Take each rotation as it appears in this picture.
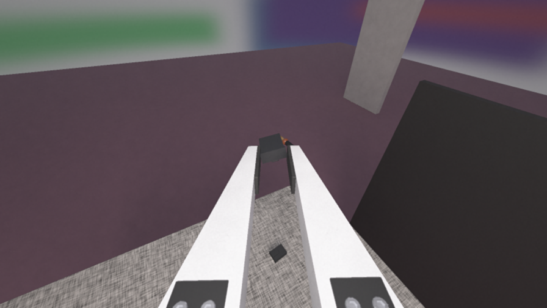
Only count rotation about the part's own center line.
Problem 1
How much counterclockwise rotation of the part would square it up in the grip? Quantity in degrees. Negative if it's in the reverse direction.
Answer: -13.2
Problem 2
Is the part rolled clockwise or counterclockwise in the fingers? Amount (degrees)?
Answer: counterclockwise, 13.2°
